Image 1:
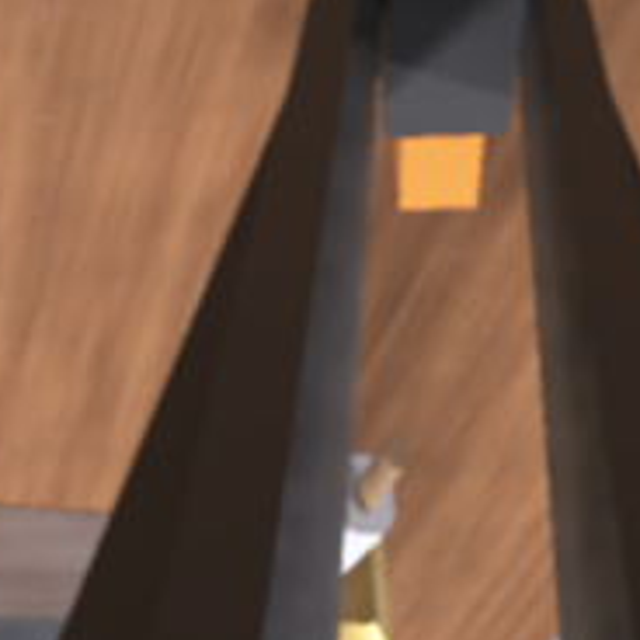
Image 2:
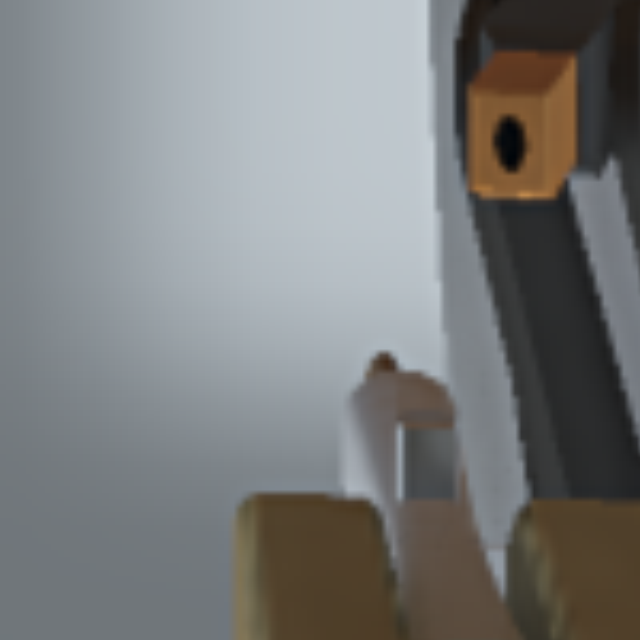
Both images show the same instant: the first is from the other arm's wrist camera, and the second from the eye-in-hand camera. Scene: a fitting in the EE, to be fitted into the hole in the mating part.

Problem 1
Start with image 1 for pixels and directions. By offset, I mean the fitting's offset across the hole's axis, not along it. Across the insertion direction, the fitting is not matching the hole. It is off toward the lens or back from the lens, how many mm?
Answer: Toward the lens, 1 mm.
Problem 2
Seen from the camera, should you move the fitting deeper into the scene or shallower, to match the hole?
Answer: Deeper
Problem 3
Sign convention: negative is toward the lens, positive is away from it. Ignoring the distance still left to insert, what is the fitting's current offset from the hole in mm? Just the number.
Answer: -1
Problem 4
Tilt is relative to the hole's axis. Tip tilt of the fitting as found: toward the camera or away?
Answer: As found, the tip is tilted 2° away from the camera.
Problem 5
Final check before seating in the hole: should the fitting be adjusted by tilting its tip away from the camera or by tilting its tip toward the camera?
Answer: It should be adjusted by tilting its tip 2° toward the camera.
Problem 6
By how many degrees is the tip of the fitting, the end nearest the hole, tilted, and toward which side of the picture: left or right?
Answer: 17° to the right
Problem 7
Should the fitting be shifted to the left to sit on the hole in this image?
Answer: No
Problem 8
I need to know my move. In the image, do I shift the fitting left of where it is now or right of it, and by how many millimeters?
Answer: Right of it, 2 mm
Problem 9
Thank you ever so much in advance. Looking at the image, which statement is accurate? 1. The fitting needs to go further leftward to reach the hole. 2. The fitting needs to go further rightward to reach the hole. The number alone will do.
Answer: 2
